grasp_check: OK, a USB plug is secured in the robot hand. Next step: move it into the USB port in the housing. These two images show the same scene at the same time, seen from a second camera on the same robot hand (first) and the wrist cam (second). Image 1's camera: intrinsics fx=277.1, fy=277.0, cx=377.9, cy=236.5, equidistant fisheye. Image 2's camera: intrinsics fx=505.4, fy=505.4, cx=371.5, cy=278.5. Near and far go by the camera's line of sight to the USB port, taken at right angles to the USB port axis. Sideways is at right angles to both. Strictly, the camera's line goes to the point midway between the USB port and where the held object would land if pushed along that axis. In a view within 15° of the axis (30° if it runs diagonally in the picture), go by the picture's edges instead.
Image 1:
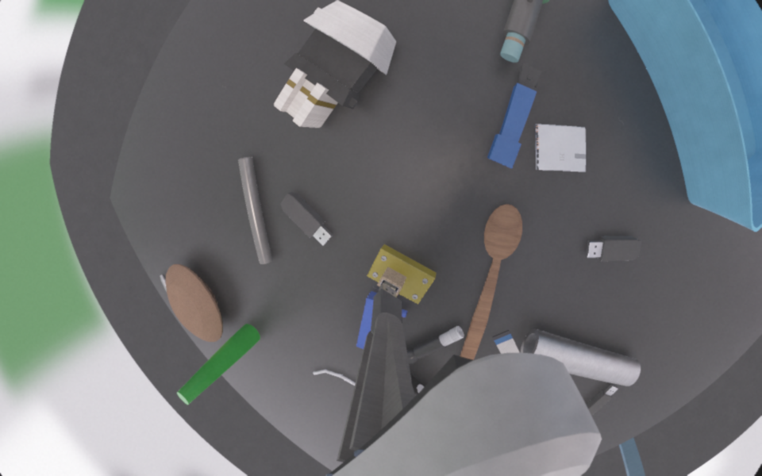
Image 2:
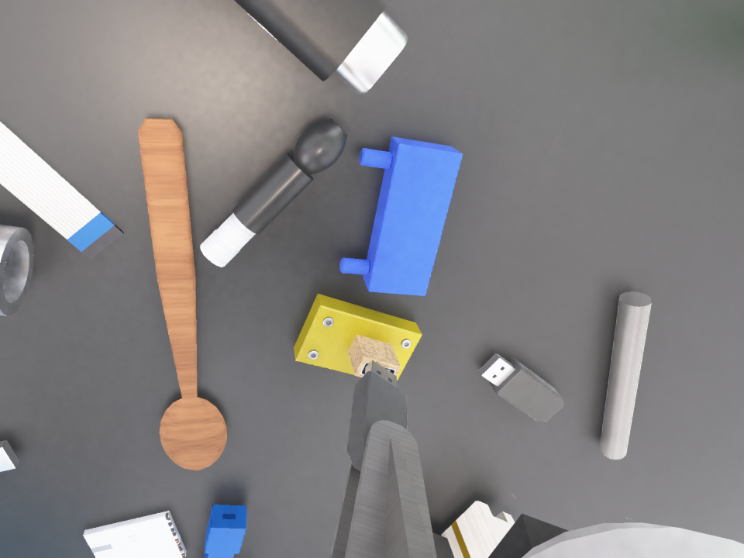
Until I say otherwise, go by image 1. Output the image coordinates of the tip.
(387,289)
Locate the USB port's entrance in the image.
(389,286)
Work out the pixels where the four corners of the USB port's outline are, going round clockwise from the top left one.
(383,279), (398,288), (395,293), (380,284)
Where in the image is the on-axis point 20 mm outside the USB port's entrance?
(382,300)
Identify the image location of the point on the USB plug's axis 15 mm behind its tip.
(387,301)
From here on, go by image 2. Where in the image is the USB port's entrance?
(378,371)
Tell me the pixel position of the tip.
(381,371)
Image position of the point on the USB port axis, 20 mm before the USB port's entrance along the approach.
(390,406)
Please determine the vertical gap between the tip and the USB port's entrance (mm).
1.7
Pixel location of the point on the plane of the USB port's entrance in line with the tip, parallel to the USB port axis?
(380,369)
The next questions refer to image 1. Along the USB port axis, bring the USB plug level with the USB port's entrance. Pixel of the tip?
(388,287)
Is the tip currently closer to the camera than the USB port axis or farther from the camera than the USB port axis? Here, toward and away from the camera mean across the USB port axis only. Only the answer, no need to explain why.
farther
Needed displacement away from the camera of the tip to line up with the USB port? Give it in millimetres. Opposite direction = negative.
-1.5
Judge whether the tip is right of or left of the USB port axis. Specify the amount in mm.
0.3 mm left
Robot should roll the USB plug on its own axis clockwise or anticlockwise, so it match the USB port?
anticlockwise
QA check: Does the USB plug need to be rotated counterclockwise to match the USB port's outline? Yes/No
Yes
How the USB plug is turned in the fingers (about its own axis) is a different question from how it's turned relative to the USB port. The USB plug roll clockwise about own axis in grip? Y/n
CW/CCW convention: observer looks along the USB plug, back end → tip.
yes
